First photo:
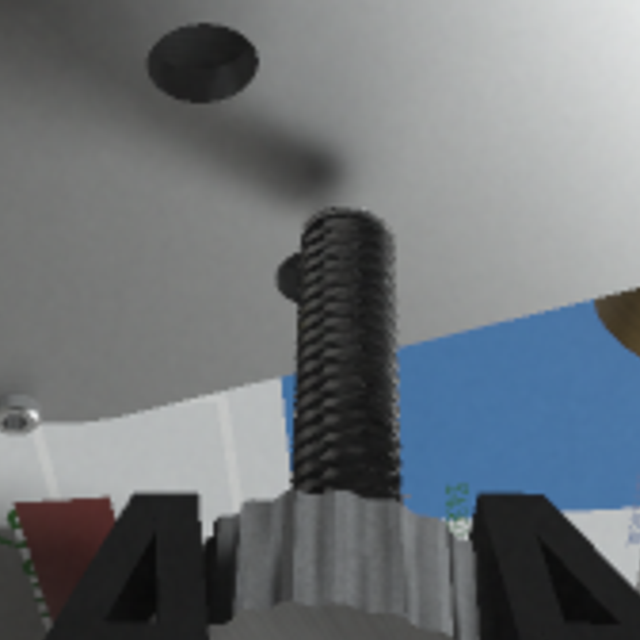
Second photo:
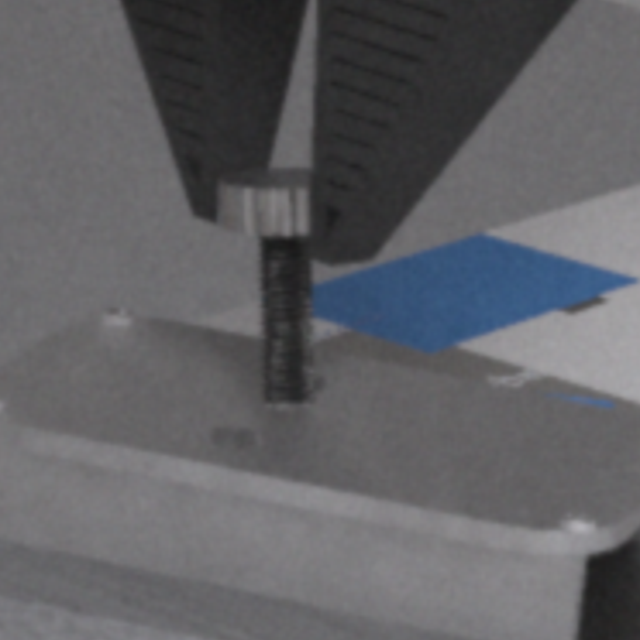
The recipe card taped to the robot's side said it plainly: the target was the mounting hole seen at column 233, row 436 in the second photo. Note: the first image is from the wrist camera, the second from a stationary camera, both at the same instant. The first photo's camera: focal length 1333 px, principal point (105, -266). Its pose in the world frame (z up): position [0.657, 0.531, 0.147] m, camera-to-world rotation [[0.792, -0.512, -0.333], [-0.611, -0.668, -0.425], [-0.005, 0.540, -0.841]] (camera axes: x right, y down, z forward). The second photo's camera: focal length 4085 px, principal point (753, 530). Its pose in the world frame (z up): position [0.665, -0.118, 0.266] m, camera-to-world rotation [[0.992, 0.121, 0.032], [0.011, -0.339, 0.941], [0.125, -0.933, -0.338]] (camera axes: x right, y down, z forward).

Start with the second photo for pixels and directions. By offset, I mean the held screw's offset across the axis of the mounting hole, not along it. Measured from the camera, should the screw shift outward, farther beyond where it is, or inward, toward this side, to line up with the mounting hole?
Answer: Inward

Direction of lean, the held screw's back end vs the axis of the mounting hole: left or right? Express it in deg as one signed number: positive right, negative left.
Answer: -6

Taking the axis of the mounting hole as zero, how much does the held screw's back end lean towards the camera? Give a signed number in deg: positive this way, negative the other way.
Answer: -6

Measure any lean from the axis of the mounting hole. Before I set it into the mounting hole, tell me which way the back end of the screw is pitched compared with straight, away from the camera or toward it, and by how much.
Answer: Away from the camera by 6°

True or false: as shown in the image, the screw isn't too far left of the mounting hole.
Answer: True

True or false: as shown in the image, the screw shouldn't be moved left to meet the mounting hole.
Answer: False

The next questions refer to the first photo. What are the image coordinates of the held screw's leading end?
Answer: (347, 235)

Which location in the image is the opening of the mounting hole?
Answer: (324, 277)

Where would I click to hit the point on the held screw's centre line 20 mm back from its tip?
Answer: (346, 474)

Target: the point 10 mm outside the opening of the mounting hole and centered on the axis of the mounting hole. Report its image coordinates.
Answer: (340, 383)

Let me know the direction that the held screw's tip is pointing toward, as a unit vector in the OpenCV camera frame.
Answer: [0.16, -0.53, 0.83]

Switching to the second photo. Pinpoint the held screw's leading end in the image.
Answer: (289, 403)

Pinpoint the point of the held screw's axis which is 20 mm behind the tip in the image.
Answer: (285, 267)

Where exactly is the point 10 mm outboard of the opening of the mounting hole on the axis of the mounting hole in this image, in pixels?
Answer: (238, 371)

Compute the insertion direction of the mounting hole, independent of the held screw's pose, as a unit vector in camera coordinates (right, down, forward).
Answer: [-0.13, 0.93, 0.34]

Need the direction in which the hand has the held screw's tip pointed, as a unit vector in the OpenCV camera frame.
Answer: [-0.01, 0.97, 0.25]

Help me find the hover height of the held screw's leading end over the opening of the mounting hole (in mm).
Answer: 3

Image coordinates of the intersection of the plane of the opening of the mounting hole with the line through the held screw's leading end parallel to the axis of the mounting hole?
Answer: (287, 425)

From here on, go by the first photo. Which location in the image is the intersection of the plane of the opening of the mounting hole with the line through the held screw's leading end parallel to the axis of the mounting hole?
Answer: (341, 201)
